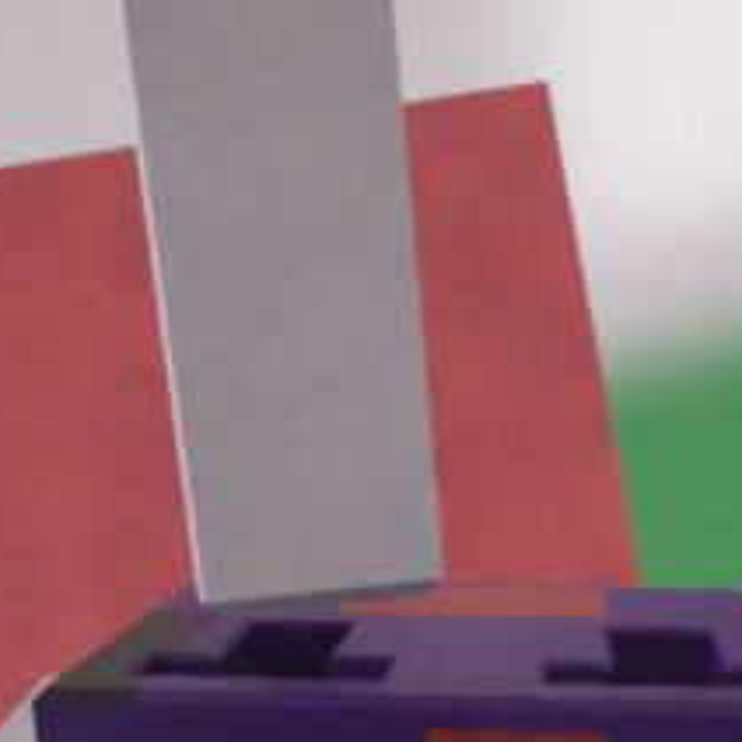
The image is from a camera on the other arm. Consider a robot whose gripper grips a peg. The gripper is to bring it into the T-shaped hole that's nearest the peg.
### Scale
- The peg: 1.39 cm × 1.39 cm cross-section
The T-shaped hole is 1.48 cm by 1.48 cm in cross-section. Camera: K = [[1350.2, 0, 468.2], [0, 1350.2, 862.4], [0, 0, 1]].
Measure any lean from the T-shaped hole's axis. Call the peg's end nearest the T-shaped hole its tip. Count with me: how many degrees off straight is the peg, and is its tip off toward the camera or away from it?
6.3 degrees, toward the camera.

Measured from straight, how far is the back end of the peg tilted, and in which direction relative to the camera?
6.3°, away from the camera

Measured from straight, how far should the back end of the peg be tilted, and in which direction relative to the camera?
6.3°, toward the camera

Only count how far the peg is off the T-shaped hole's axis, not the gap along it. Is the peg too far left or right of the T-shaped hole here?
right

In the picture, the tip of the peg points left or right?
right

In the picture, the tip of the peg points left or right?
right
